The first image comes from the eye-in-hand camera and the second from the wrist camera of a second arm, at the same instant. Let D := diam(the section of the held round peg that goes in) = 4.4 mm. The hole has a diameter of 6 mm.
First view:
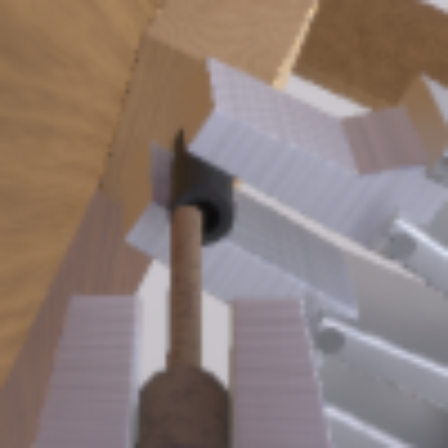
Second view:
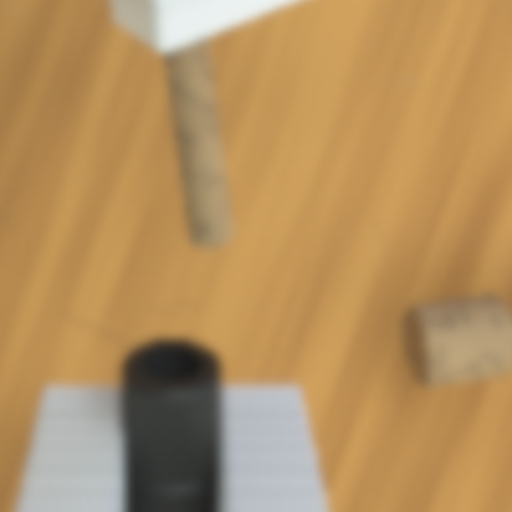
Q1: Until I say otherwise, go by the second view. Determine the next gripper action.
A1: Tilt the held round peg's back end 6.8 deg to the right and 4.7 deg away from the viewer, pivoting on its tip. Shift the held round peg 3.8 mm to the left and 4.9 mm toward the viewer. Then guide it straight in.
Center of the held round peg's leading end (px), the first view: (187, 218)
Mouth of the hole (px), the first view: (201, 217)
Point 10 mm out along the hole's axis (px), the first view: (201, 251)
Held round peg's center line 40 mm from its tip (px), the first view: (183, 435)
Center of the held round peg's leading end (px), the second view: (211, 235)
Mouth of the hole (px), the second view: (171, 364)
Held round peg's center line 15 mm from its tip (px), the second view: (193, 102)
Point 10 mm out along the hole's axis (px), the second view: (171, 274)
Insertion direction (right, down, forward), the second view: [0.00, 0.95, 0.31]
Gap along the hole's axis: 11.4 mm
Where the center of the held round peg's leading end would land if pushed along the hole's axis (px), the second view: (210, 335)
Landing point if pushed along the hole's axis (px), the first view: (188, 181)
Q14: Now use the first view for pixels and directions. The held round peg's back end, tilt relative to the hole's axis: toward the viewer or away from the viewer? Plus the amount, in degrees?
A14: Away, 8.3 deg
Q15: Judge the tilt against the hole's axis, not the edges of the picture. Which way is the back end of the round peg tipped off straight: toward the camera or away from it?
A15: The back end is tipped away from the camera.
